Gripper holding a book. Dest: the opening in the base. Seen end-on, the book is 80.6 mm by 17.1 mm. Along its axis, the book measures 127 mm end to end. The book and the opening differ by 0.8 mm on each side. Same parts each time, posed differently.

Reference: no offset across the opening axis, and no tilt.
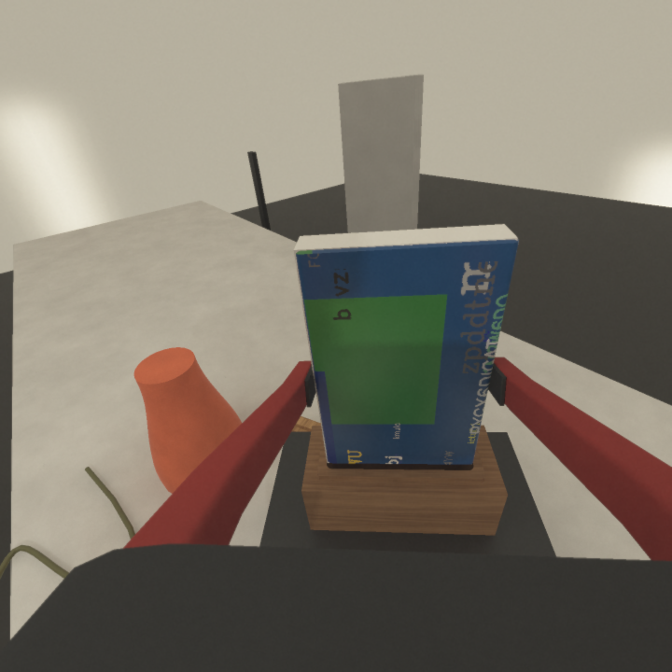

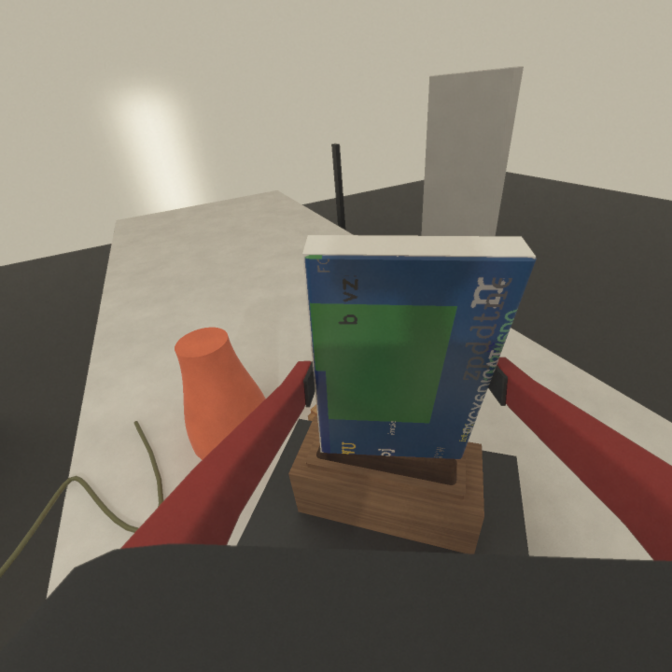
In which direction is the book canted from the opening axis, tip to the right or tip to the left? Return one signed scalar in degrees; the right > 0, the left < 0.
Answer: -4
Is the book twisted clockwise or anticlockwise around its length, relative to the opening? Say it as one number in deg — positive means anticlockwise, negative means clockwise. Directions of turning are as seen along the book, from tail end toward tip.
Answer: 12
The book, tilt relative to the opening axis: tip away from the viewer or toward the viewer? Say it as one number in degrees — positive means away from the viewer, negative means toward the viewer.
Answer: 6
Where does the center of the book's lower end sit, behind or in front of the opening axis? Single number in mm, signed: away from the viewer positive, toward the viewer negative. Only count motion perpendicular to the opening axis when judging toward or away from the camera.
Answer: 3.6
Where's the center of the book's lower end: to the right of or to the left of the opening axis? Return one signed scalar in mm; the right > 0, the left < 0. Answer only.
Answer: 3.3
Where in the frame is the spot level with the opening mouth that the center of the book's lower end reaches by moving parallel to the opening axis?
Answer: (390,453)
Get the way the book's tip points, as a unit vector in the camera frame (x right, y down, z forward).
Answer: [0.02, 0.76, 0.65]
